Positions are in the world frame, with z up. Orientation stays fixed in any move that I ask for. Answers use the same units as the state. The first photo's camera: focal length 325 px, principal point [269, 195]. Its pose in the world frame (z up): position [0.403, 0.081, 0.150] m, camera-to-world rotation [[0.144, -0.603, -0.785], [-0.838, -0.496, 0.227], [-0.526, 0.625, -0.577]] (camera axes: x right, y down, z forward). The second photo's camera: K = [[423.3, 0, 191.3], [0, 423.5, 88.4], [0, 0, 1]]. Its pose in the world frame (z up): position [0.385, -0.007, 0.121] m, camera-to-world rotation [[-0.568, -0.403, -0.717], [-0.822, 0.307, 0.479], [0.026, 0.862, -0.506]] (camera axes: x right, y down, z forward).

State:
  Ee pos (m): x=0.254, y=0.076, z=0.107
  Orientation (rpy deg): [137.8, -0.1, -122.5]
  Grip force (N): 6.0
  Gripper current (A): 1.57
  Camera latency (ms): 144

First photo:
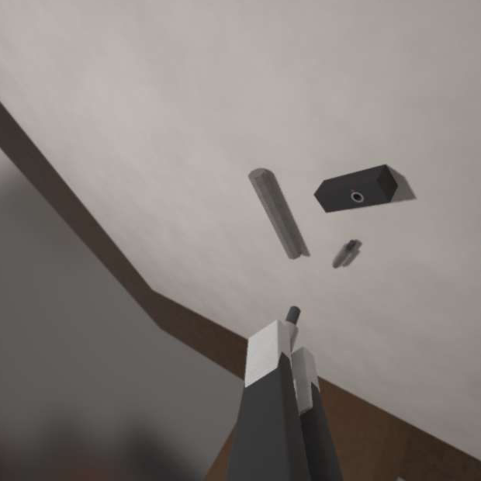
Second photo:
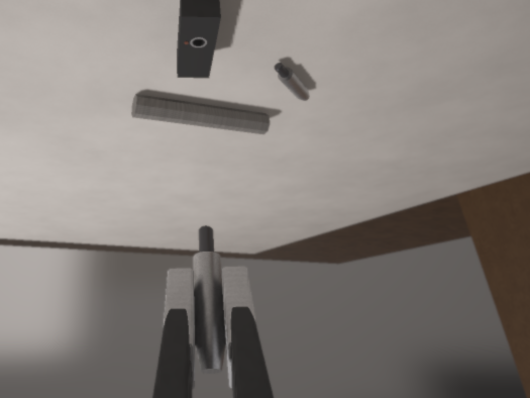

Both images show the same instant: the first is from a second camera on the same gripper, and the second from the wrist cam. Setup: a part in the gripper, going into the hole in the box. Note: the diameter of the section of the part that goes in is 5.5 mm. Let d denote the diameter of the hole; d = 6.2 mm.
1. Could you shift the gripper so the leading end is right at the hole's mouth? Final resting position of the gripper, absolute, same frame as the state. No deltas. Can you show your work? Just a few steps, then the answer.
Now at x=0.254, y=0.076, z=0.107
Move by x=-0.003, y=0.002, z=-0.087
x: 0.254 - 0.003 = 0.251
y: 0.076 + 0.002 = 0.078
z: 0.107 - 0.087 = 0.020
So: x=0.251, y=0.078, z=0.020
